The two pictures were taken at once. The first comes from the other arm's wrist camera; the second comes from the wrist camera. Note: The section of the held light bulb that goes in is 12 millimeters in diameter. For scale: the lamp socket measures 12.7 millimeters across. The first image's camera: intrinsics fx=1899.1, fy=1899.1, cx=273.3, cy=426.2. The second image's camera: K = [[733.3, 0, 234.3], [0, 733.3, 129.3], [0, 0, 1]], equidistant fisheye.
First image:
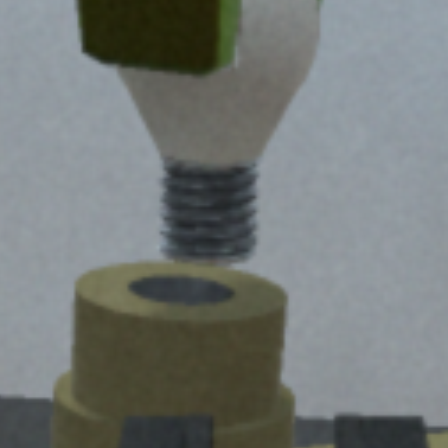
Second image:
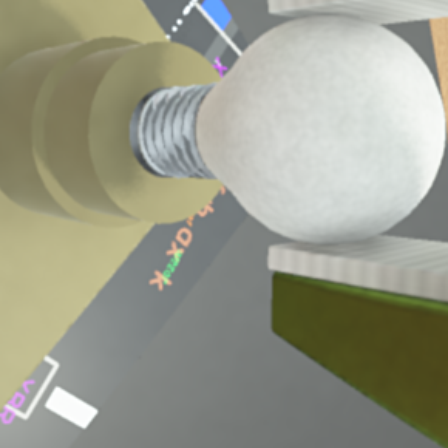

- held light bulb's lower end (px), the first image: x=207, y=252
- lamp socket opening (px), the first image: x=181, y=289
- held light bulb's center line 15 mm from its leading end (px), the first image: x=210, y=126
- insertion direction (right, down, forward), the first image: [-0.07, 0.94, 0.34]
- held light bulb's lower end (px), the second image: x=171, y=132
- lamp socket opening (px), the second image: x=167, y=132
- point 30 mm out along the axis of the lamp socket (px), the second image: x=331, y=133
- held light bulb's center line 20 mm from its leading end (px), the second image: x=284, y=130
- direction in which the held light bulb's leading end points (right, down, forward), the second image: [-0.69, 0.01, 0.73]
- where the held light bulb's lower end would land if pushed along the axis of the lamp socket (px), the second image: x=150, y=132
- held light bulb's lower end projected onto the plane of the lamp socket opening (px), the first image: x=204, y=293
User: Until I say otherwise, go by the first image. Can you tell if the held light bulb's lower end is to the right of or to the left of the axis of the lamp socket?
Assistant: right
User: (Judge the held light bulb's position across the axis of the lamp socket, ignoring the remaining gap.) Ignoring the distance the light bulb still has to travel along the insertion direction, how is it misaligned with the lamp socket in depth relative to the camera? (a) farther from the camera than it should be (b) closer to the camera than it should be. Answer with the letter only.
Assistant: b
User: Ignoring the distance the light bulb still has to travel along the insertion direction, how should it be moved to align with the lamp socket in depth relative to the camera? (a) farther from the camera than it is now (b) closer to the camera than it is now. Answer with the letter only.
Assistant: a
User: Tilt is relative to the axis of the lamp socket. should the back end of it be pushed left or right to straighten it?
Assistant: right
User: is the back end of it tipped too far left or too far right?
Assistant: left
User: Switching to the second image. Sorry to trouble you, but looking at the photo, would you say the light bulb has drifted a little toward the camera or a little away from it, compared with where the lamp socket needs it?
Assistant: toward
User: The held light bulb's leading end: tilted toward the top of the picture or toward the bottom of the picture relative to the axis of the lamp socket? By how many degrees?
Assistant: 1° down
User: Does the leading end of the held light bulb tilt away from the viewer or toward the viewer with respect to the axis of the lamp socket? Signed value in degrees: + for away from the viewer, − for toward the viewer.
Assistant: -2
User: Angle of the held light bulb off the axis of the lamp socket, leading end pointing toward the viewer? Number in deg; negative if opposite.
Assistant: 2
